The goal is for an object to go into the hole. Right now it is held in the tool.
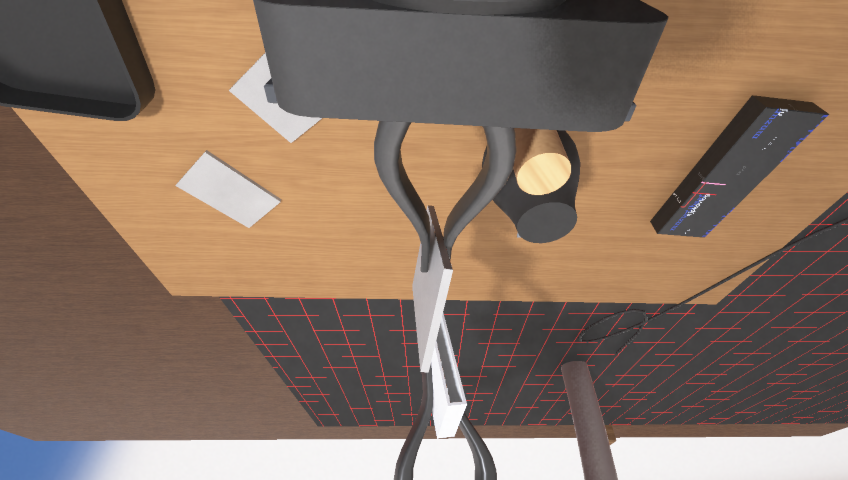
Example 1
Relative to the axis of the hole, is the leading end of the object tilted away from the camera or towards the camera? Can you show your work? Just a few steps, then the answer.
If it were straight, the object would be seen about 39° from end-on
It's seen about 53° from end-on
Its rear end leans 53 - 39 = 14° away from the camera, so its leading end points towards the camera
Answer: Towards

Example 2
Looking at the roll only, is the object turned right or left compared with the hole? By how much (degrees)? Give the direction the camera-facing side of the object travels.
Left, 7°

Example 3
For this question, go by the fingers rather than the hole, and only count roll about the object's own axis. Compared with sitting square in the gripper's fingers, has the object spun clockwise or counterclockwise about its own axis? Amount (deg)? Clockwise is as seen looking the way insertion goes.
Counterclockwise, 6°

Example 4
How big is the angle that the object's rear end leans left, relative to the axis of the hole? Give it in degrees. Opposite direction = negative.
-1

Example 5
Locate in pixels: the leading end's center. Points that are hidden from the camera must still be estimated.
(419, 322)

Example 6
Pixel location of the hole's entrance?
(441, 337)

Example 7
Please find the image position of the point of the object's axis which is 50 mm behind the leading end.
(436, 237)

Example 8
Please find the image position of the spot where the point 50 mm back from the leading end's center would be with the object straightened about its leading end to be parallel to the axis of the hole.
(432, 250)

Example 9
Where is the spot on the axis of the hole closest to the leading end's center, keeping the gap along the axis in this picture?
(444, 326)

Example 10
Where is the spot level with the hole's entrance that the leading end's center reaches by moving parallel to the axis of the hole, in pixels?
(417, 333)
